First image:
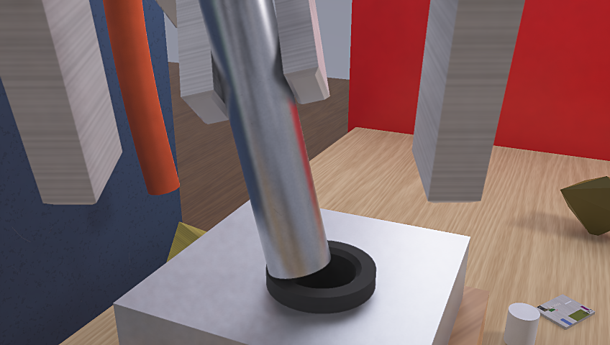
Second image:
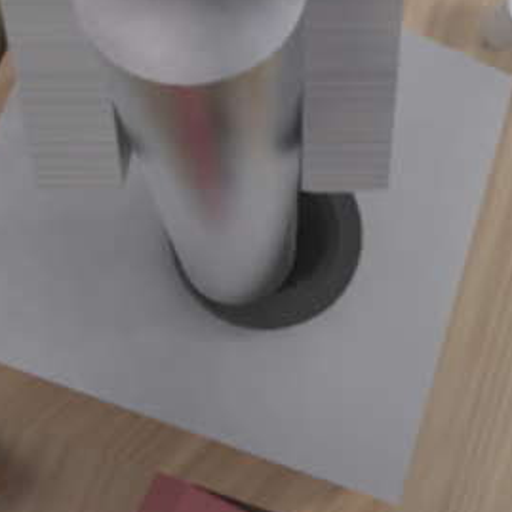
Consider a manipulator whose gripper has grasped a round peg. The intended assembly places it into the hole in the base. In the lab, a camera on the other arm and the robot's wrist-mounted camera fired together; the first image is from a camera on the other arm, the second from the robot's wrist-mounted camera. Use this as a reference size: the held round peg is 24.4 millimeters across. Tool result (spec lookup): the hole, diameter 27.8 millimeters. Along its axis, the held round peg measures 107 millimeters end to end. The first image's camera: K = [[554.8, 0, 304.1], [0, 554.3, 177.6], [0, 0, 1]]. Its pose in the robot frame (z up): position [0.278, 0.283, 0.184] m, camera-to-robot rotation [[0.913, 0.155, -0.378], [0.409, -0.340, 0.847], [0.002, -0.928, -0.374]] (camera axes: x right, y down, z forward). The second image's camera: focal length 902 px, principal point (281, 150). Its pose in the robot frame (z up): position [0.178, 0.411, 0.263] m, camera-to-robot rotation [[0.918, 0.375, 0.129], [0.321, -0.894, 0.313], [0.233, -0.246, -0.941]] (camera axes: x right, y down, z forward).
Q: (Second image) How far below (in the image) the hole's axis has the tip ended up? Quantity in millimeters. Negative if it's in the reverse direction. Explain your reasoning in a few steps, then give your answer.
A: Tip at (237, 248), hole at (270, 229)
Gap along the axis ≈ 3.5 mm
Pushed straight in, it lands at (234, 250)
Its miss has a component of 22.3 px toward the bottom of the picture
Scale that way ≈ 4.54 px/mm
Offset = 22.3 / 4.54 = 4.9 mm
=> +4.9

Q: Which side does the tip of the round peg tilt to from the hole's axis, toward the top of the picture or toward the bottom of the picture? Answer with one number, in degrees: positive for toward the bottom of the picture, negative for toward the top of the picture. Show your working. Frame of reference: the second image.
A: Tip at (237, 248)
50 mm back along its center line: (223, 167)
If it were straight, that would be at (295, 203)
The difference has a component of 33.8 px toward the top of the picture
At about 6.05 px/mm, that's 33.8 / 6.05 = 5.6 mm
Its rear end leans asin(5.6 / 50) = 6° that way, so its tip points toward the bottom of the picture
=> +6

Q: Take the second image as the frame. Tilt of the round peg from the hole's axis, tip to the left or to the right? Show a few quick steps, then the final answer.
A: Tip at (237, 248)
50 mm back along its center line: (223, 167)
If it were straight, that would be at (295, 203)
The difference has a component of 69.9 px to the left
At about 6.04 px/mm, that's 69.9 / 6.04 = 11.6 mm
Its rear end leans asin(11.6 / 50) = 13° that way, so its tip points to the right
=> right

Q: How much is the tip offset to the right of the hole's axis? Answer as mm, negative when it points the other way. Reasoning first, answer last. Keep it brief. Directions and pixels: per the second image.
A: Tip at (237, 248), hole at (270, 229)
Gap along the axis ≈ 3.5 mm
Pushed straight in, it lands at (234, 250)
Its miss has a component of 35.5 px to the left
Scale that way ≈ 4.47 px/mm
Offset = 35.5 / 4.47 = 7.9 mm
=> -7.9

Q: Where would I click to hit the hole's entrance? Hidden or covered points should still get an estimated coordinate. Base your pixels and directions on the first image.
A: (321, 266)

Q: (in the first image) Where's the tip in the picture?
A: (299, 263)

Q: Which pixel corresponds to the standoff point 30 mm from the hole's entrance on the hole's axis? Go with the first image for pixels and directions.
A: (322, 195)

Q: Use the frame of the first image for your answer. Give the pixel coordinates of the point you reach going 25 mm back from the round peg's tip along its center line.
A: (284, 202)

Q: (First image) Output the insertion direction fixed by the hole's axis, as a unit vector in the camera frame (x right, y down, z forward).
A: [0.00, 0.93, 0.37]

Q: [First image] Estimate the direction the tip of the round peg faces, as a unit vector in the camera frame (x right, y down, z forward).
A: [0.22, 0.95, 0.24]

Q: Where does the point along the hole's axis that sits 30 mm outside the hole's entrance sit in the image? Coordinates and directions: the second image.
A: (305, 203)

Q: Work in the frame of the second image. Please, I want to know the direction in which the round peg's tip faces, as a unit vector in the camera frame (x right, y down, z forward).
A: [0.00, 0.36, 0.93]

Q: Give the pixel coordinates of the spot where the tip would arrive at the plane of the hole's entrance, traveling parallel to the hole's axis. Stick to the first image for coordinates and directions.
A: (299, 271)

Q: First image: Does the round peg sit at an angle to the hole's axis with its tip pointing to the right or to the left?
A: right

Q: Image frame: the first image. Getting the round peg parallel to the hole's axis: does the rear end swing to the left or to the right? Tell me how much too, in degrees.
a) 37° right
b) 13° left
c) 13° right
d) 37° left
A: c
